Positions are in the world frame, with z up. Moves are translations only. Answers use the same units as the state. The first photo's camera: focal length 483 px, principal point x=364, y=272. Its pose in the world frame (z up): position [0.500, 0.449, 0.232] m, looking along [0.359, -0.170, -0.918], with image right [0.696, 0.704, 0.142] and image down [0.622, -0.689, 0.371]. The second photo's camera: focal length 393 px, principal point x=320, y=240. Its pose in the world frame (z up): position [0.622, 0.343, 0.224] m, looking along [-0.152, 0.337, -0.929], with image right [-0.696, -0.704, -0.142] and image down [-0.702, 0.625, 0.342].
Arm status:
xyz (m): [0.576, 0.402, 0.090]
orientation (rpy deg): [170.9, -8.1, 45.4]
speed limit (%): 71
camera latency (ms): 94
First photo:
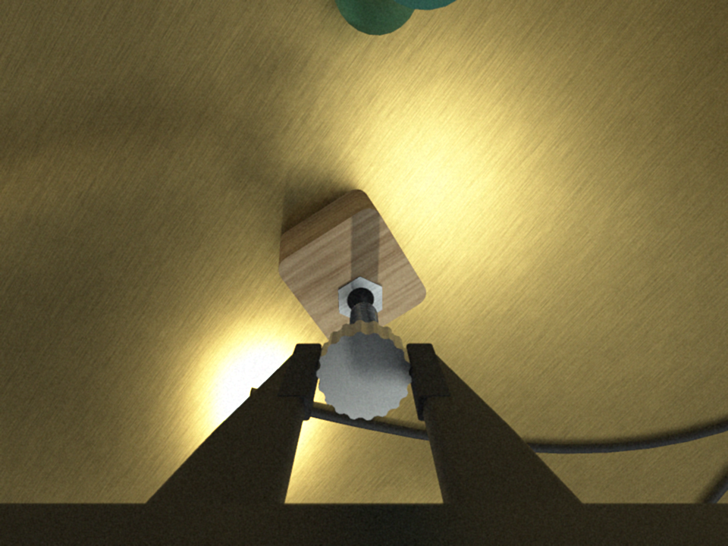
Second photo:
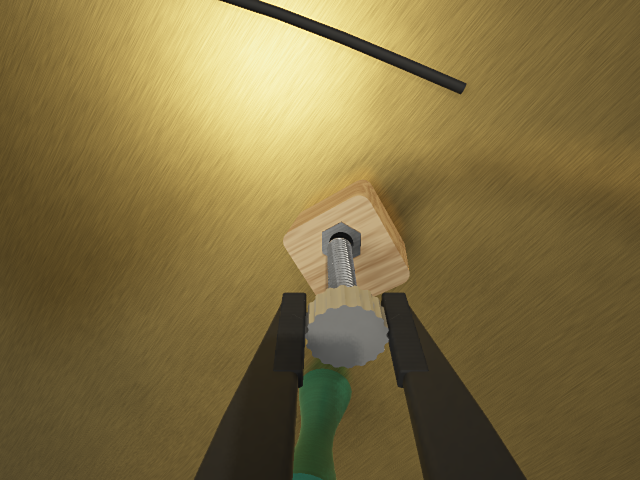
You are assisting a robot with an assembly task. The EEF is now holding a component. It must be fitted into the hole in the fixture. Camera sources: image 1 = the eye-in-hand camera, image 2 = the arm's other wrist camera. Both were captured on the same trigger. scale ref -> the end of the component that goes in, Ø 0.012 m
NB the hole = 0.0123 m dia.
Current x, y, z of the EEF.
[0.576, 0.402, 0.090]
